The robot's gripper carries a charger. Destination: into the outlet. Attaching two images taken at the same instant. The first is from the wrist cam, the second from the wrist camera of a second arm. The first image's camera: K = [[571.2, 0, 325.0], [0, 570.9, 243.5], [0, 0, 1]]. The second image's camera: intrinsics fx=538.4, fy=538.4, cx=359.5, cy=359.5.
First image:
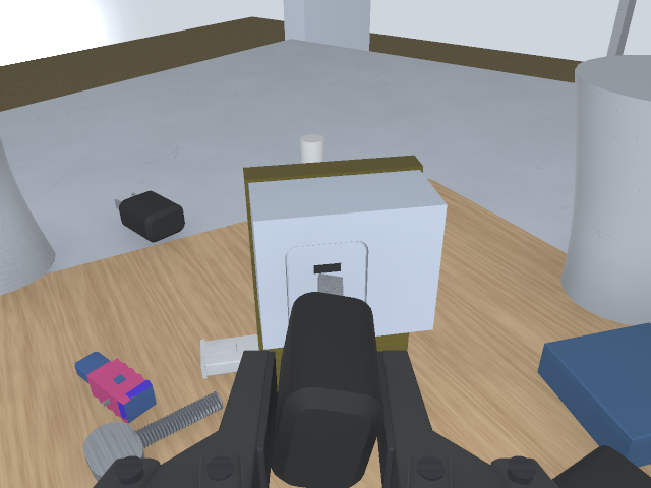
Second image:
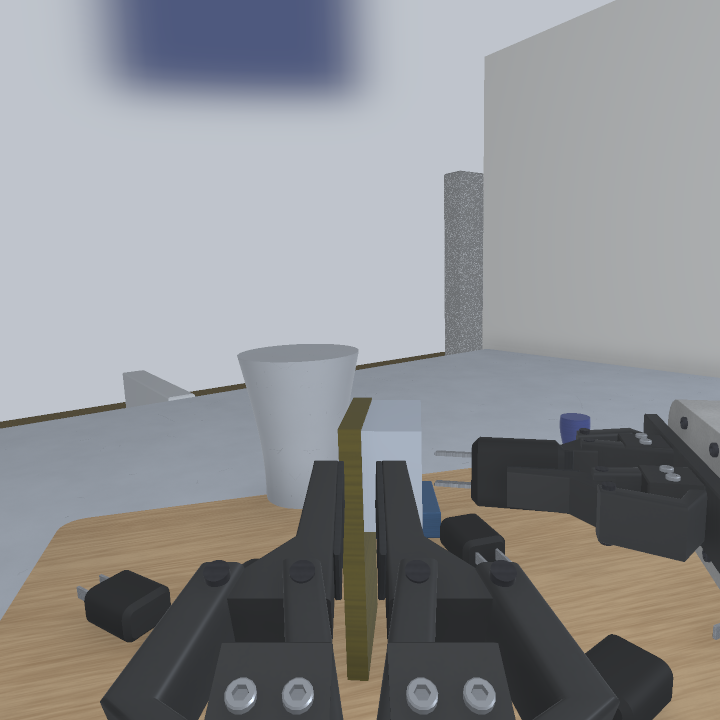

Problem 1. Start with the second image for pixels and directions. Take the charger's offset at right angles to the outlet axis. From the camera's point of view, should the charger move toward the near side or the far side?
Toward the far side.
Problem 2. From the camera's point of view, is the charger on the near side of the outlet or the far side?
The near side.
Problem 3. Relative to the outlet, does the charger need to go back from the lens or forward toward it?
Back from the lens, 1.9 mm.
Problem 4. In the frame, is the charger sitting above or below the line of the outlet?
Above
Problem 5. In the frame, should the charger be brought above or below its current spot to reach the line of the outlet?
Below
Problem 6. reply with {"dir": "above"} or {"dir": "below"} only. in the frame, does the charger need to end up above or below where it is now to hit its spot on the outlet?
{"dir": "below"}
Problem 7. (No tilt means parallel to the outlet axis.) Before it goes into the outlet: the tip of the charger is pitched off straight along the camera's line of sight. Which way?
Away from the lens
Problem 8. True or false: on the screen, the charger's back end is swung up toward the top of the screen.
False
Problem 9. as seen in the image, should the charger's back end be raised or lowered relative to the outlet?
it should be raised.
